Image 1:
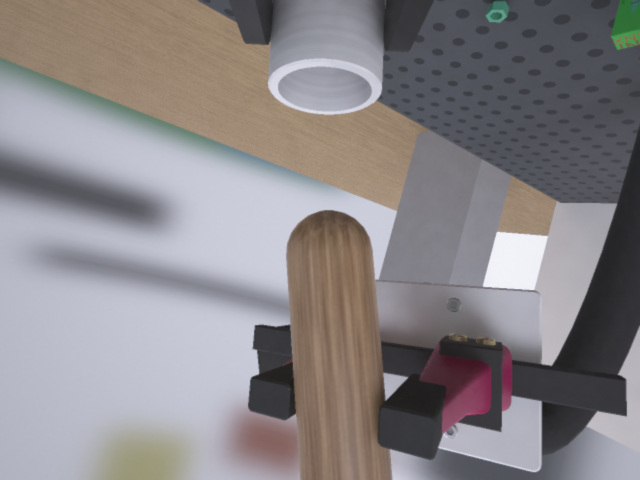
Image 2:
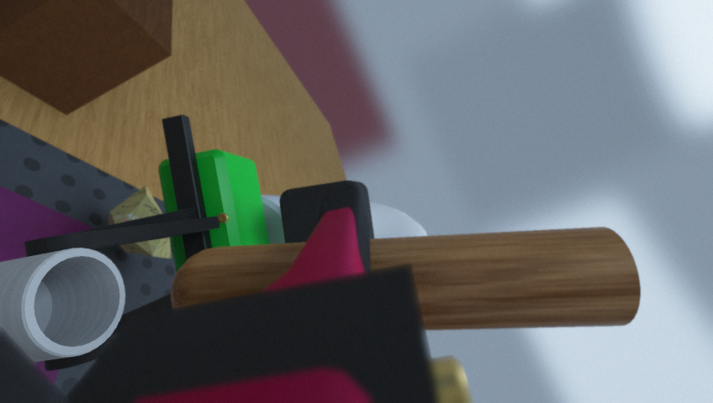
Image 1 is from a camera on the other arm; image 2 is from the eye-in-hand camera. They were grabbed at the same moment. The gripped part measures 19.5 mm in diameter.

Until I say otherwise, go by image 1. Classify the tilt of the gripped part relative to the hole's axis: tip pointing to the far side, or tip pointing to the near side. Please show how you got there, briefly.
Tip at [326, 211]
50 mm back along its center line: [343, 440]
If it were straight, that would be at [315, 437]
The difference has a component of 3.6 px to the near side
At about 2.24 px/mm, that's 3.6 / 2.24 = 1.6 mm
Its rear end leans asin(1.6 / 50) = 2° that way, so its tip points to the far side
=> far side

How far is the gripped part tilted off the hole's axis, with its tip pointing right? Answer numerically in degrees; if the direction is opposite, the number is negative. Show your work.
Tip at [326, 211]
50 mm back along its center line: [343, 440]
If it were straight, that would be at [315, 437]
The difference has a component of 27.7 px right
At about 4.6 px/mm, that's 27.7 / 4.6 = 6.0 mm
Its rear end leans asin(6.0 / 50) = 7° that way, so its tip points left
=> -7

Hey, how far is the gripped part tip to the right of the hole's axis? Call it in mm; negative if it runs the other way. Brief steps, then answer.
Tip at [326, 211], hole at [324, 91]
Gap along the axis ≈ 27.5 mm
Pushed straight in, it lands at [331, 94]
Its miss has a component of 6.9 px right
Scale that way ≈ 4.32 px/mm
Offset = 6.9 / 4.32 = 1.6 mm
=> 1.6

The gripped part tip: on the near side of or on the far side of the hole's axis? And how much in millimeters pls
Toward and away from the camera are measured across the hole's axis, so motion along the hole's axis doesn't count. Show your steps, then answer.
Image 1: tip at [326, 211], hole at [324, 91]
Image 2: tip at [180, 291], hole at [82, 299]
Let g be the gap along the axis, d the offset away from image 1's camera, and s the offset to the right in image 1
s ≈ 1.6 mm
In image 1 it looks 25.2 mm out along the axis: 0.9 g + 0.43 d = 25.2
In image 2 it looks 17.6 mm out along the axis: 0.66 g - 0.74 d + 0.1 s = 17.6
Solving: g = 27.5 mm, d = 1.0 mm
=> far side, 1.0 mm
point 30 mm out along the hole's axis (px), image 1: [318, 221]
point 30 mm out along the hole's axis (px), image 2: [191, 281]
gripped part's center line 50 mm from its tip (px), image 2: [396, 282]
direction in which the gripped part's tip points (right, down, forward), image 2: [-0.99, 0.06, 0.11]
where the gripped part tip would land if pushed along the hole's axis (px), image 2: [79, 307]

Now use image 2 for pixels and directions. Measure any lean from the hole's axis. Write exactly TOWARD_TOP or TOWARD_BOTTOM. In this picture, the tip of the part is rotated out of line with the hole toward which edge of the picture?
TOWARD_TOP
